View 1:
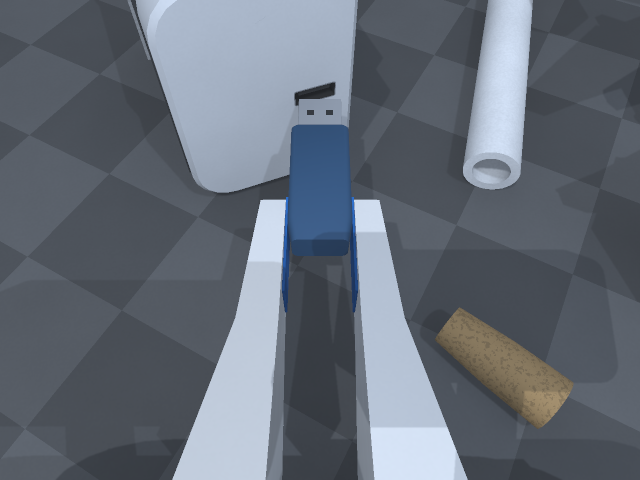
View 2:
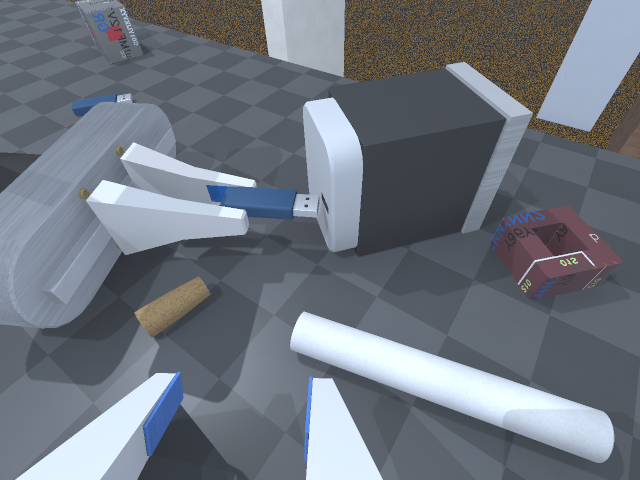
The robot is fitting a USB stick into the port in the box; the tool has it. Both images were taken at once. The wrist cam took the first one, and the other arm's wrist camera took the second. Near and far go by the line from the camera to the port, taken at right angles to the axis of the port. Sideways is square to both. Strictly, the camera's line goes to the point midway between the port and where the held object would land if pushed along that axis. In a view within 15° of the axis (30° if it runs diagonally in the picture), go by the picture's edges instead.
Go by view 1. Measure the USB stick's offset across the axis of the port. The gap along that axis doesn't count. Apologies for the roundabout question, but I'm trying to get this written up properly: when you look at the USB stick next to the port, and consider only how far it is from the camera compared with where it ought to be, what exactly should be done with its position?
Move it closer to the camera
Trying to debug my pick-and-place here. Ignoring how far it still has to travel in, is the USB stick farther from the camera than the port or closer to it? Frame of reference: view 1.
Farther
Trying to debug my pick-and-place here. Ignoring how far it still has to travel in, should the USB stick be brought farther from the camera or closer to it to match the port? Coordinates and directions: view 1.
Closer
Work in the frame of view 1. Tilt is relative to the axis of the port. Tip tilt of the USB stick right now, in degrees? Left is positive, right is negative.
-20°
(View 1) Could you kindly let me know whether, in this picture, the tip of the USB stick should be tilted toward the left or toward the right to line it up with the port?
The tip should be tilted toward the left.
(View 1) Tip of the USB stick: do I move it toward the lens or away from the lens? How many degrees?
Toward the lens, 9°
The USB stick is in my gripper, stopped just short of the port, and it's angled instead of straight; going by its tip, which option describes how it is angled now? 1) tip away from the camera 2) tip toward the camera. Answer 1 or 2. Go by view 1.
1
